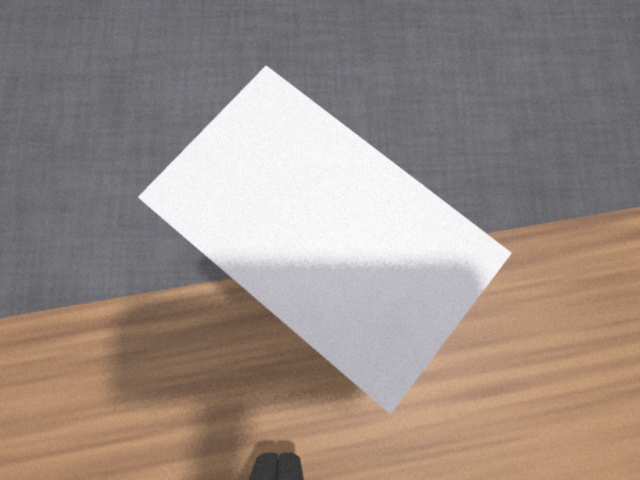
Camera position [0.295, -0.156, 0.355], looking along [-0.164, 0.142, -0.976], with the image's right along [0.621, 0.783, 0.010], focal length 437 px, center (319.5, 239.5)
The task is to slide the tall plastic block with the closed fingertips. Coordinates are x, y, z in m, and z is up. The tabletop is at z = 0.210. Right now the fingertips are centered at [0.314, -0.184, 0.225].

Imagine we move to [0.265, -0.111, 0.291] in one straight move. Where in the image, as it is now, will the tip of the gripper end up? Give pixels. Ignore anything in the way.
[418, 25]

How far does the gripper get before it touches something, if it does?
About 0.034 m

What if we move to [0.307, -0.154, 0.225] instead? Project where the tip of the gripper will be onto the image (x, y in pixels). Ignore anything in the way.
[347, 365]
